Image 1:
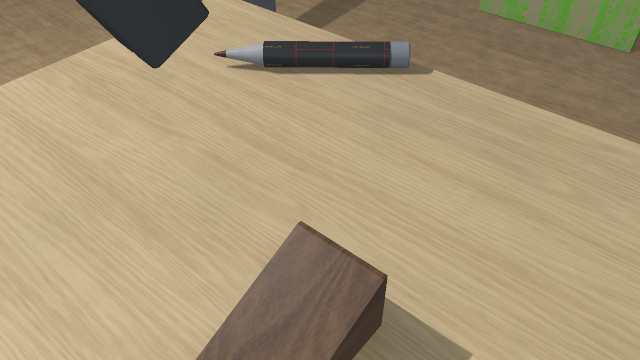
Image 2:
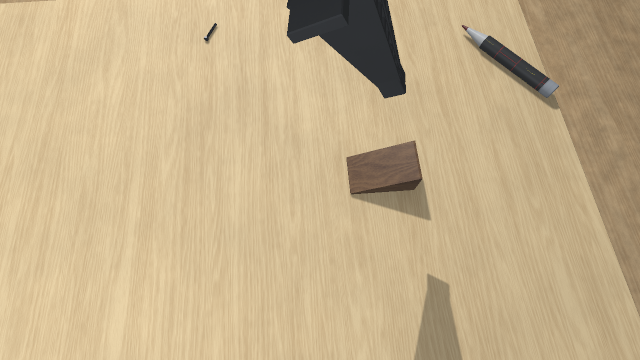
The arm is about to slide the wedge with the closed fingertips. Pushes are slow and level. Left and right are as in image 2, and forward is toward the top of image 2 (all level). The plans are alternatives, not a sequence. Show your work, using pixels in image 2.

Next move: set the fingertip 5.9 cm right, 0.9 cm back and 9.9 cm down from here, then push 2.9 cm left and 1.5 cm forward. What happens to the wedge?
Center of mass: [390, 169]
Path: [438, 161] to [405, 146]
Looking along the push, its line passes 2.6 cm right of the center of mass.
Pushing on the right turns it counterclockwise.
Answer: It slides, and turns counterclockwise by about 30° (seen from above).

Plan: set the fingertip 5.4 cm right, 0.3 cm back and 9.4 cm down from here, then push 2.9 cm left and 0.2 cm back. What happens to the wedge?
Center of mass: [390, 169]
Path: [433, 151] to [401, 153]
Looking along the push, its line passes 1.1 cm right of the center of mass.
Pushing on the right turns it counterclockwise.
Answer: It slides, and turns counterclockwise by about 15° (seen from above).

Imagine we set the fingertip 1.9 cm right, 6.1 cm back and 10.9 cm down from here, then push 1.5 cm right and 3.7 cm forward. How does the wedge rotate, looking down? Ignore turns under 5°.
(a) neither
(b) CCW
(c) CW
Center of mass: [390, 169]
Path: [396, 218] to [409, 179]
Looking along the push, its line passes 2.0 cm right of the center of mass.
Pushing on the right turns it counterclockwise.
Answer: b
